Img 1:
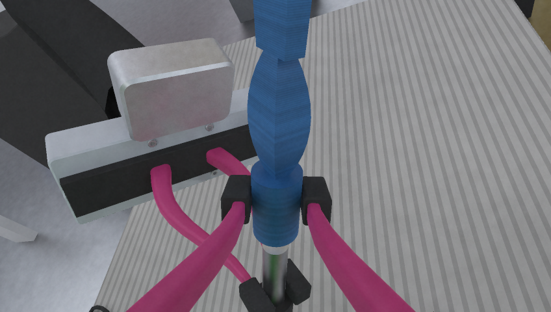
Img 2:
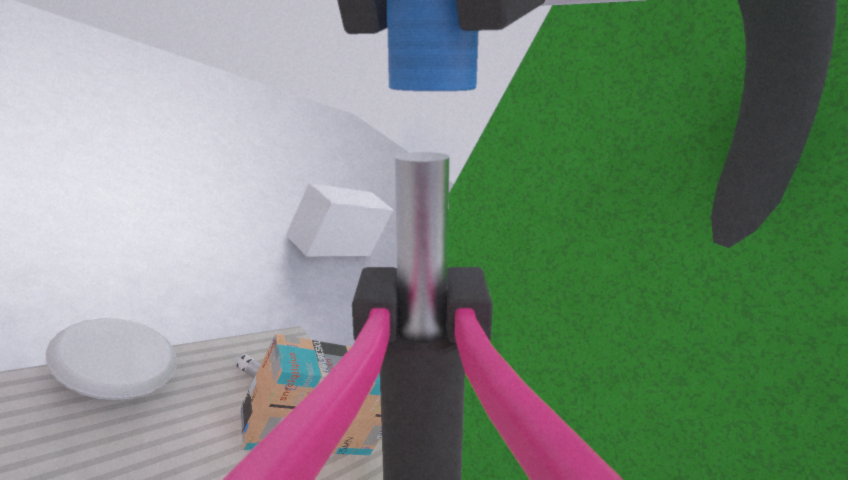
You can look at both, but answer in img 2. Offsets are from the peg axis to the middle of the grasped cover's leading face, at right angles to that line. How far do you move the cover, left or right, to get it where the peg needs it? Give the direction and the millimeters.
2 mm left
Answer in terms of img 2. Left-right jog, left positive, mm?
2 mm
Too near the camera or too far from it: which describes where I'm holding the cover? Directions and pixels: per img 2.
Too far from it.
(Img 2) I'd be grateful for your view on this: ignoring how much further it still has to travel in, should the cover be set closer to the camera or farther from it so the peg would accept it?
closer
